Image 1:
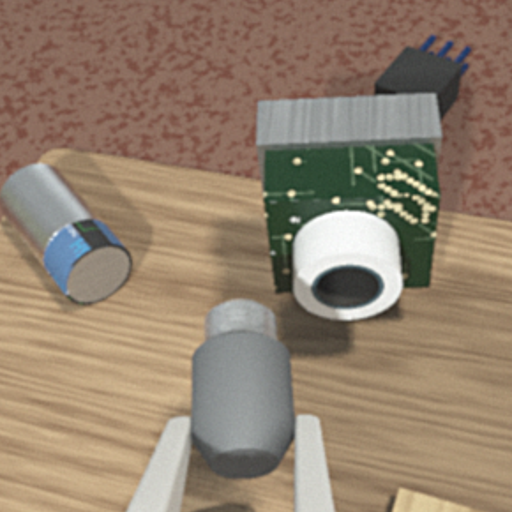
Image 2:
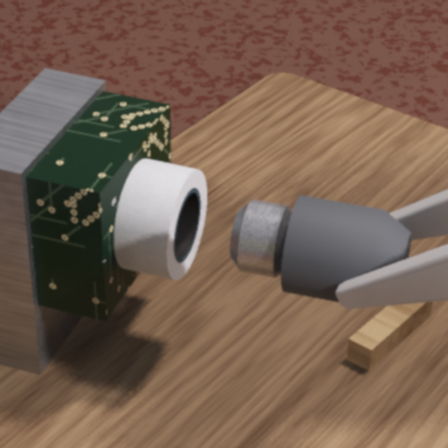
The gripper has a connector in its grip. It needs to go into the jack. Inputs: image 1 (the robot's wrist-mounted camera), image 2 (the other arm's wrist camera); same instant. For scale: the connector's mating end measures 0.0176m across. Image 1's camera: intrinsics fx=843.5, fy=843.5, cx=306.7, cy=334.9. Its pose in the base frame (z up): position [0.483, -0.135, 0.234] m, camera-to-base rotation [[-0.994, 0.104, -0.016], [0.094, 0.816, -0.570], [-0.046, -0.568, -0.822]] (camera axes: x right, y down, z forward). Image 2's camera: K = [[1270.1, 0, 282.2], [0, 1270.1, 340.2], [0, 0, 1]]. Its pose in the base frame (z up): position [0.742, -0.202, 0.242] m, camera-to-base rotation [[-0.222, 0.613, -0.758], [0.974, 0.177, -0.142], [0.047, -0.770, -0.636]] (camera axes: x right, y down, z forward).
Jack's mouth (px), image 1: x=347, y=287
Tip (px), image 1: x=239, y=313
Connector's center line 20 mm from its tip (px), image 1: x=241, y=382
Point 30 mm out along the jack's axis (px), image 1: x=352, y=377
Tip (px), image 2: x=236, y=233
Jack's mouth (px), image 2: x=187, y=225
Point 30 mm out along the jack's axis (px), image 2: x=292, y=248
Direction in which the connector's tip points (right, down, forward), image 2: [-0.97, -0.19, 0.16]
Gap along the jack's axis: 23.2 mm
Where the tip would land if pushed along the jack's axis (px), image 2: x=147, y=213
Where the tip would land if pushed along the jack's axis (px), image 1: x=242, y=242
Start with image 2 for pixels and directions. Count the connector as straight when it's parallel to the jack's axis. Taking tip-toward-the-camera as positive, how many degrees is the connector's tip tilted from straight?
3 degrees
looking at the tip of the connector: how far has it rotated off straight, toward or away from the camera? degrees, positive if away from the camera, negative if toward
-3°
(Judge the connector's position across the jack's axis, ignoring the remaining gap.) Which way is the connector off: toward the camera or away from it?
Toward the camera, 34.7 mm.
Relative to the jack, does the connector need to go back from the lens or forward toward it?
Back from the lens, 34.7 mm.
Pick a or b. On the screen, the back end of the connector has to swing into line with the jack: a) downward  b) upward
a
